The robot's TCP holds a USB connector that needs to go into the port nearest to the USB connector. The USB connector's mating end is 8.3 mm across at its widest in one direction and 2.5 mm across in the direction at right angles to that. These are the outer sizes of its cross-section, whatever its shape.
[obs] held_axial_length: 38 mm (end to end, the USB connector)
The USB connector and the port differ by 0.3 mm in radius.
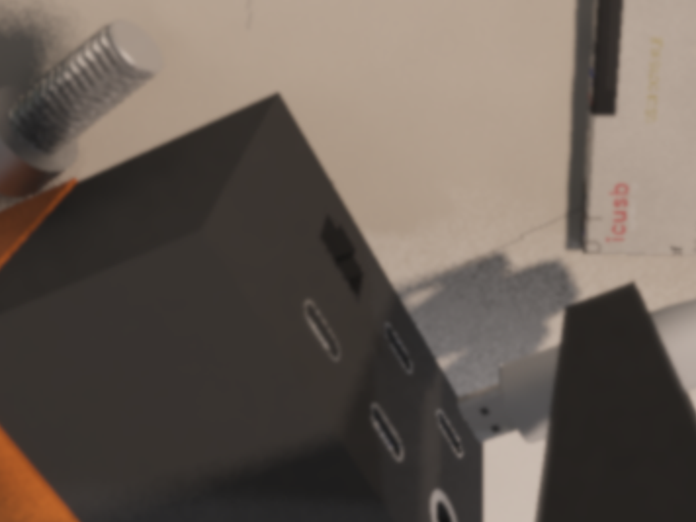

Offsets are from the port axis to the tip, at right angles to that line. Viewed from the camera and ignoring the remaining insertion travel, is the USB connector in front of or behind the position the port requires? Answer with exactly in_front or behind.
behind

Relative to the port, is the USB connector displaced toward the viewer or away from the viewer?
Away from the viewer

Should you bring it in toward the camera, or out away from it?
In toward the camera

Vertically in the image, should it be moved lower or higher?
Higher

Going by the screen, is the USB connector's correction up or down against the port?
The correction is up on the screen.
